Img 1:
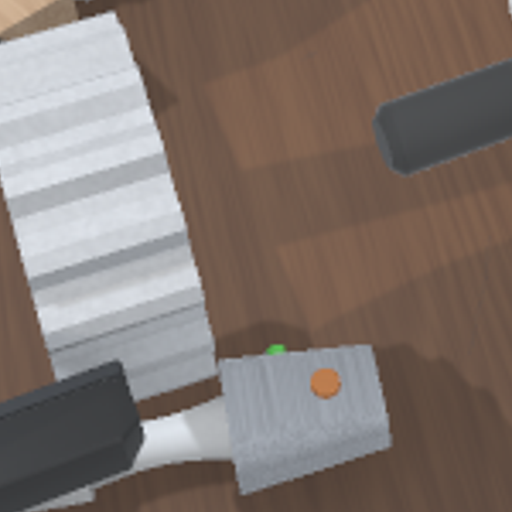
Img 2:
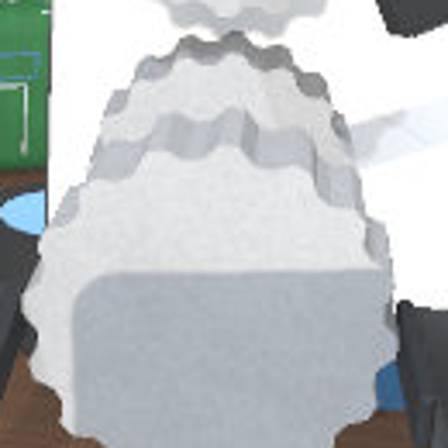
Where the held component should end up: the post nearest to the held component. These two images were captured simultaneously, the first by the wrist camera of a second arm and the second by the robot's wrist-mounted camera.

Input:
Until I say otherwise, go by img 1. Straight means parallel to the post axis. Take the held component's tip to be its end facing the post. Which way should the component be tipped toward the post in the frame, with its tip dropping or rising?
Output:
rising
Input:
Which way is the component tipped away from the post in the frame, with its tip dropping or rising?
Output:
dropping
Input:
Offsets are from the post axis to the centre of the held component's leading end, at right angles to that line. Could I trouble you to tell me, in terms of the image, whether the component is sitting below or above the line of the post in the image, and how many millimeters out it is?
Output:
Above, 2.8 mm
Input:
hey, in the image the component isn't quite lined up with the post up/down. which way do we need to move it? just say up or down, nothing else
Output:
down
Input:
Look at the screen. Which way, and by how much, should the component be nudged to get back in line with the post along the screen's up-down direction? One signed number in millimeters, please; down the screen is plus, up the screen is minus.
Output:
+2.8 mm
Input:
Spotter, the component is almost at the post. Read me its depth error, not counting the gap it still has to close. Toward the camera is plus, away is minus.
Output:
+3.8 mm
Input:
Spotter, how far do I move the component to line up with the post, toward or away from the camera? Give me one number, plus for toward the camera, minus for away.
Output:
-3.8 mm
